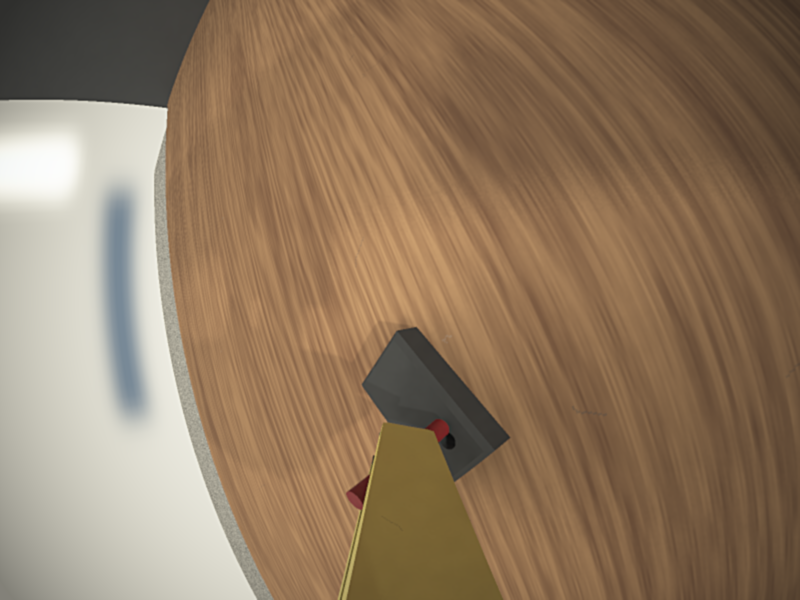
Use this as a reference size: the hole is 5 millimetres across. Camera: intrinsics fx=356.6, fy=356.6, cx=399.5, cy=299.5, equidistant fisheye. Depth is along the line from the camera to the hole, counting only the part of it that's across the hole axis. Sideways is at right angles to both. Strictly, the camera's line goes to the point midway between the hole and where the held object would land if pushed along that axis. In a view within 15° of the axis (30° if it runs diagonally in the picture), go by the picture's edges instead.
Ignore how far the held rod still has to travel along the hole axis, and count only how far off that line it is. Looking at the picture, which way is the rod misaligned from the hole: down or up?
Up

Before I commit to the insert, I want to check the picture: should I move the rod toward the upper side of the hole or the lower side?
Move it toward the lower side in the picture.

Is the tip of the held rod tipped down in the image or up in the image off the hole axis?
Up

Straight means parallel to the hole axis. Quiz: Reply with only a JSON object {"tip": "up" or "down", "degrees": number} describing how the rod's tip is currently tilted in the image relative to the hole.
{"tip": "up", "degrees": 10}
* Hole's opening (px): (447, 440)
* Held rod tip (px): (441, 426)
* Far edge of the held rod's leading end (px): (435, 430)
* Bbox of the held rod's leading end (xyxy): [433, 418, 449, 434]
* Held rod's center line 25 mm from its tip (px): (371, 487)
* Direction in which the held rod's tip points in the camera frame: [0.63, -0.27, 0.72]
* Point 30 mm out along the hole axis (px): (356, 491)
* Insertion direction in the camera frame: [0.68, -0.07, 0.73]
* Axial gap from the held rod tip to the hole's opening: 1.7 mm
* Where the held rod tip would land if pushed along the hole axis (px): (445, 424)
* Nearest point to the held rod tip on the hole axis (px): (443, 443)
